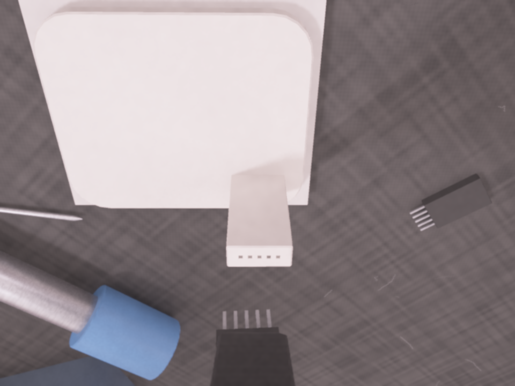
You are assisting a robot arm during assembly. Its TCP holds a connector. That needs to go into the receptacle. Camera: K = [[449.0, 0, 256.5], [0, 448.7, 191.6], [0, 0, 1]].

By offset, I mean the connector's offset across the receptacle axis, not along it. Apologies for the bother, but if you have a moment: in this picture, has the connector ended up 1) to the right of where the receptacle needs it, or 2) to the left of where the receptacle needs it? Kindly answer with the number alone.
2
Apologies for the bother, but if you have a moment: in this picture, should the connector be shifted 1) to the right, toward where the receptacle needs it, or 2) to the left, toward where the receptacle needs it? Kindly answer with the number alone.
1
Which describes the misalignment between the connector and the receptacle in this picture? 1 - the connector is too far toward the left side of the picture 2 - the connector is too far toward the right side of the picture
1
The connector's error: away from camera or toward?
Toward the camera.
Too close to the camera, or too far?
Too close.
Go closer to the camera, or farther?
Farther.
